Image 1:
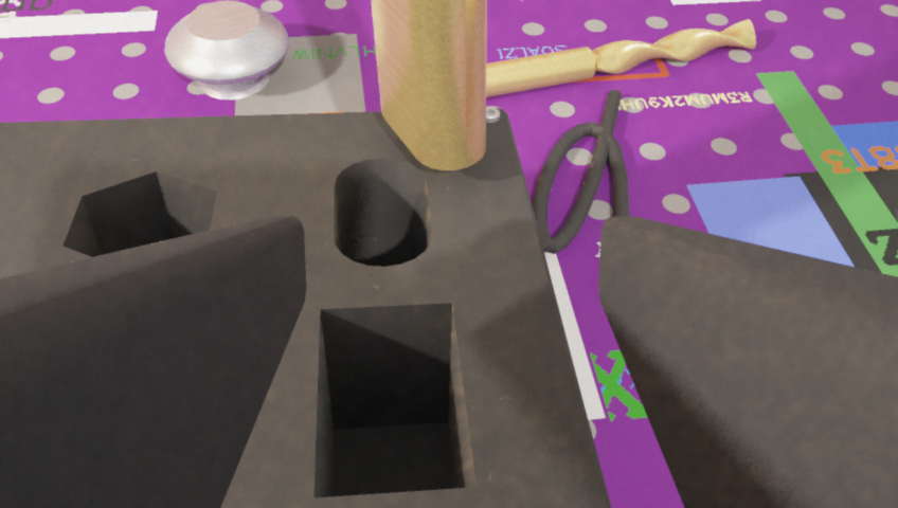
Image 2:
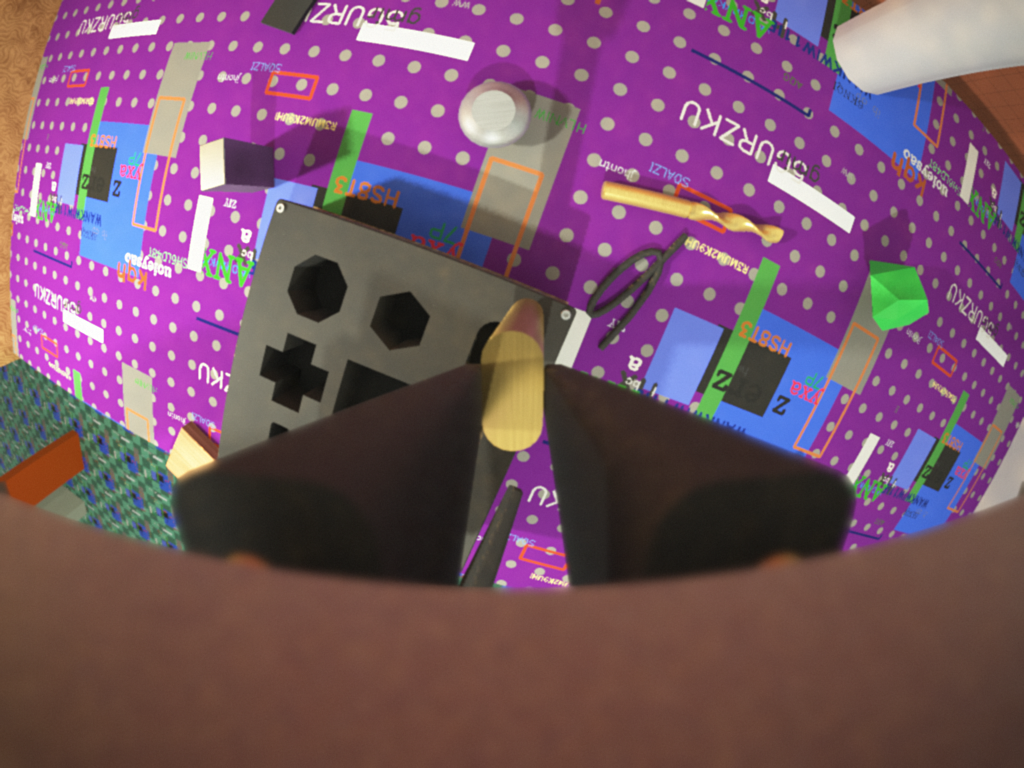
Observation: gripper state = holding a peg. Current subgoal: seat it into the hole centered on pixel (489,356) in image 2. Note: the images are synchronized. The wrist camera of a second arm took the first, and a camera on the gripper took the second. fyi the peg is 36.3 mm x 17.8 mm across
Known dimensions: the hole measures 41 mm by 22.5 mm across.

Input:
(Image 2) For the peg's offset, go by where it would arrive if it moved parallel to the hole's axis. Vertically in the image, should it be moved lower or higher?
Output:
Lower
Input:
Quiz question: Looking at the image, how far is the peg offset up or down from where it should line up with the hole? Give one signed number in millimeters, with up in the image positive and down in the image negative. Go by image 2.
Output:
+15.1 mm
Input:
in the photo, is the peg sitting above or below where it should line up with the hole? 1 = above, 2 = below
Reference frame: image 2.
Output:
1
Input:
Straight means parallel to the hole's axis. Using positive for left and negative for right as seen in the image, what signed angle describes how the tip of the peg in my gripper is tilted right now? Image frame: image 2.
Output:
-4°
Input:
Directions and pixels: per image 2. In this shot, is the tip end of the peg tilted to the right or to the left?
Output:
It's tilted to the right.
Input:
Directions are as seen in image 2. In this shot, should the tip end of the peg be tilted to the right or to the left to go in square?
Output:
It should be tilted to the left.
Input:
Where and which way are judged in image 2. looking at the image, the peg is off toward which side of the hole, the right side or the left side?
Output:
the right side
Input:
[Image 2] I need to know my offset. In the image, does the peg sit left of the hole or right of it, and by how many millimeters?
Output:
Right of it, 20.7 mm
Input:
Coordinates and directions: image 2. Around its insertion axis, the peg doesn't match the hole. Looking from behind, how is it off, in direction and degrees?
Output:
Counter-clockwise by 22°
